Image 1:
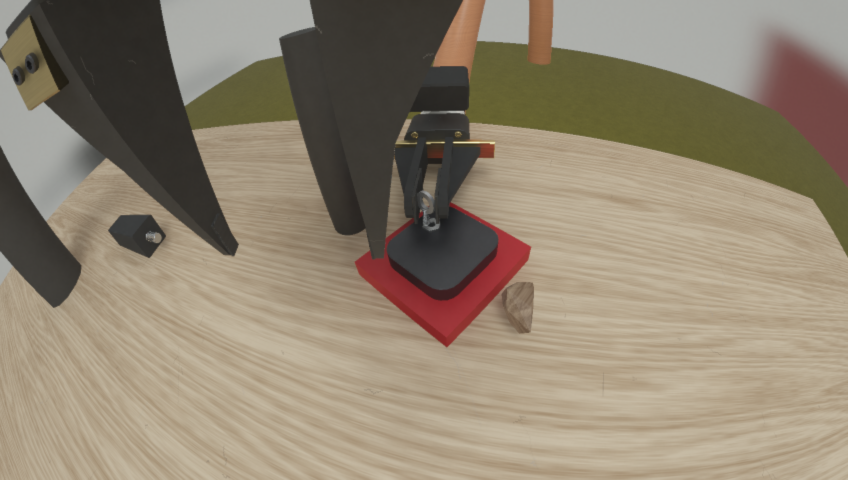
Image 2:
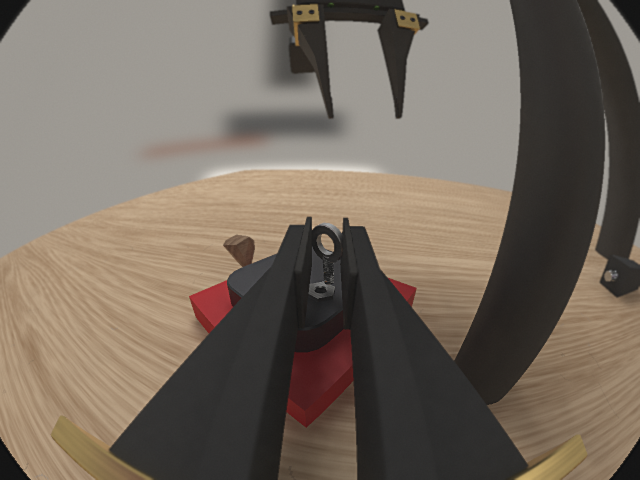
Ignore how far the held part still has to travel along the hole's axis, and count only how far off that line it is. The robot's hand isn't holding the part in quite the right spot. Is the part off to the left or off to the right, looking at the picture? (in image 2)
It's off to the right.
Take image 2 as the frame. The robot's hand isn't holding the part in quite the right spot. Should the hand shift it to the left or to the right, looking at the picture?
It should shift it to the left.
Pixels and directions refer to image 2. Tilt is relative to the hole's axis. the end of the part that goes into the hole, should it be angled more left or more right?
left
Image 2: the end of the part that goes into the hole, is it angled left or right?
right
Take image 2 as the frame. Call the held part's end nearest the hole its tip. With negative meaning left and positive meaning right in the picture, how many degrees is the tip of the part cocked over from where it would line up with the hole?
4°
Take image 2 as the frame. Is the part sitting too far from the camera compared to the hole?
Yes
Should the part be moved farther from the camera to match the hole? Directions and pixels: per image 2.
No
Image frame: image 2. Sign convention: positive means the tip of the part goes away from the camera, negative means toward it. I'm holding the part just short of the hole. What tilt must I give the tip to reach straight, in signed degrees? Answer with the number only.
-3
